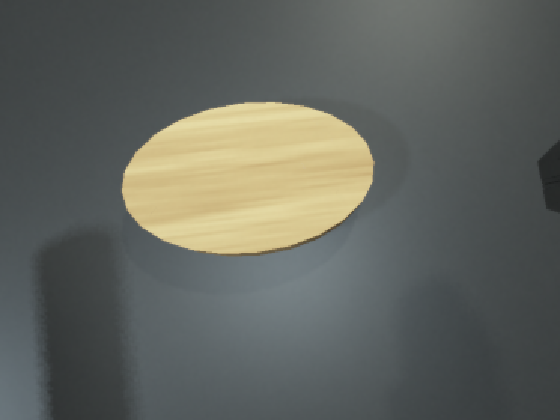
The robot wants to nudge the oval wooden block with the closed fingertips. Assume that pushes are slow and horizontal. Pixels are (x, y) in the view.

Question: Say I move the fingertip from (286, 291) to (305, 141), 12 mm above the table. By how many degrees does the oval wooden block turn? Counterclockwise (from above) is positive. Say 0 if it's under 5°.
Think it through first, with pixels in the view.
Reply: In the view, it goes mostly up.
The center of mass is at (251, 181).
The push's line passes right of the center of mass.
Pushing up, right of the center of mass, turns it counterclockwise.
Answer: 48
